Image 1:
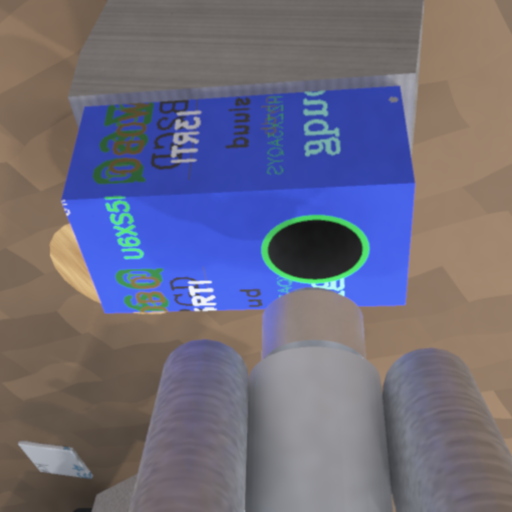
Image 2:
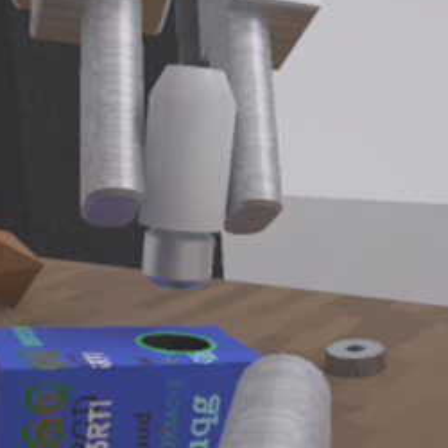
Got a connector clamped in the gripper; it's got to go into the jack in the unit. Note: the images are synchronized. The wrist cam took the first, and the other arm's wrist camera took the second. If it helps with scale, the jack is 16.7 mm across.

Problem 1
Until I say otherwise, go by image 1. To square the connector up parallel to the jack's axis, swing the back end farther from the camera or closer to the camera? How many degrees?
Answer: 0°
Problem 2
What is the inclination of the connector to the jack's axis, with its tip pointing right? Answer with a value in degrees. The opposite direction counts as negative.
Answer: 0
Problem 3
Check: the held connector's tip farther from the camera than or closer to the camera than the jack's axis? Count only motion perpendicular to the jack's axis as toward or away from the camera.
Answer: closer
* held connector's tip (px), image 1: [311, 307]
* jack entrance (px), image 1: [314, 250]
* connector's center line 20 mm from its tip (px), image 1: [315, 418]
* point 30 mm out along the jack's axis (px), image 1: [320, 402]
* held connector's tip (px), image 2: [175, 284]
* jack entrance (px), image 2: [176, 342]
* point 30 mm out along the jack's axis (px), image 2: [188, 217]
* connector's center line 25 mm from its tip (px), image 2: [185, 178]
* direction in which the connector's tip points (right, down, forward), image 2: [-0.11, 0.99, 0.11]
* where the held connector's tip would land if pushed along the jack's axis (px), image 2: [170, 340]
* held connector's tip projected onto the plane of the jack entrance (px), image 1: [309, 243]
